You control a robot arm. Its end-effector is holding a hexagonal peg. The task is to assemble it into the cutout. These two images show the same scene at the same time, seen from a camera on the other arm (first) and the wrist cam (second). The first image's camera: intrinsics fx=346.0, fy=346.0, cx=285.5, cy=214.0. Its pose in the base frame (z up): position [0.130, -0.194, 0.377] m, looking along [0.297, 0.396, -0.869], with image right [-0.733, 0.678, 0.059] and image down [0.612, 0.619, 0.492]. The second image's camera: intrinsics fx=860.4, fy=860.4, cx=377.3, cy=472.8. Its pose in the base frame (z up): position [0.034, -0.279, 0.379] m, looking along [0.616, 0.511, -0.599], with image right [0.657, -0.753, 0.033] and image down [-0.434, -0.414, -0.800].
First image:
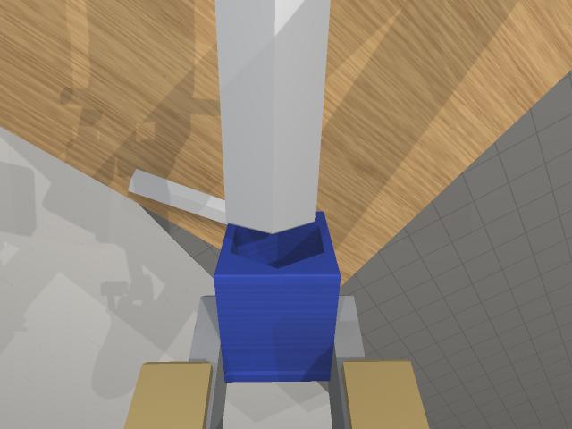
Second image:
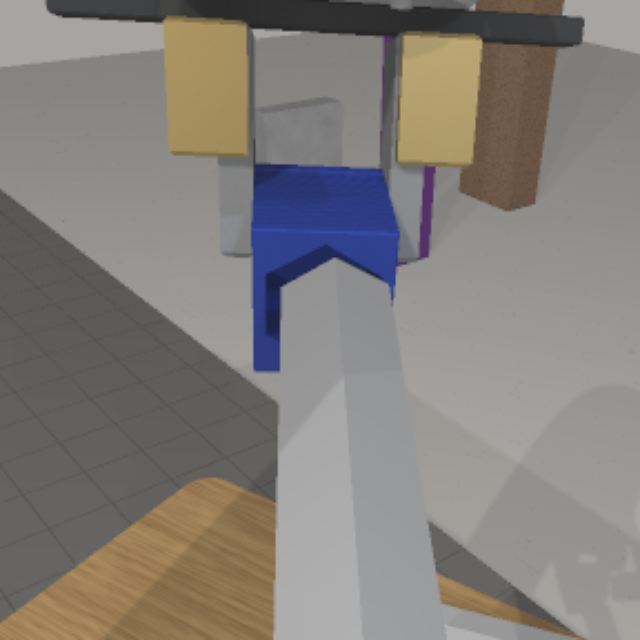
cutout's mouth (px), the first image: (277, 238)
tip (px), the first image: (270, 213)
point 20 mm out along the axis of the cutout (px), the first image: (277, 177)
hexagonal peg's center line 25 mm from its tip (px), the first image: (270, 122)
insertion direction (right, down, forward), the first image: [-0.01, 0.89, 0.46]
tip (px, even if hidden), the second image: (335, 311)
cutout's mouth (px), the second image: (323, 306)
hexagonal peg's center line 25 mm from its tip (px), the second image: (340, 376)
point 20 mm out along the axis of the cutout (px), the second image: (327, 350)
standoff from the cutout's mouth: 11 mm
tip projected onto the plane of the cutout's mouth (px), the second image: (333, 288)
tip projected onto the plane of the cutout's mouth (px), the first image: (270, 246)
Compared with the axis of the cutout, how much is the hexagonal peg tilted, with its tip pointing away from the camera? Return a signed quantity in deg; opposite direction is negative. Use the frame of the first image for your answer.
-3
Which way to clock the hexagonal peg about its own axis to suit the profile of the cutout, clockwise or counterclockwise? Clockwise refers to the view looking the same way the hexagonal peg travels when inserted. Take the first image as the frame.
clockwise
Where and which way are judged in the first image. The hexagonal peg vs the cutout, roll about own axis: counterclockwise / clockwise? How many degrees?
counterclockwise, 4°
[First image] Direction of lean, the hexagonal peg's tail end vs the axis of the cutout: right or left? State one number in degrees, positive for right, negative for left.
+1
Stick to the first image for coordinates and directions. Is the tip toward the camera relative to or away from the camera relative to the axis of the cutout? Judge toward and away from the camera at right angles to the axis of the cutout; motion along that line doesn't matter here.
toward
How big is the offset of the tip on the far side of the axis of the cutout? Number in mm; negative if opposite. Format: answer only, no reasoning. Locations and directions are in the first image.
-5
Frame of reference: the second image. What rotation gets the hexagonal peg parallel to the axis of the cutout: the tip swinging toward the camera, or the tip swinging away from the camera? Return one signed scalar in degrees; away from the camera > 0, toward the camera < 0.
+3
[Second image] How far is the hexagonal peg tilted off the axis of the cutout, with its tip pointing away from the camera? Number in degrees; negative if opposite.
-3
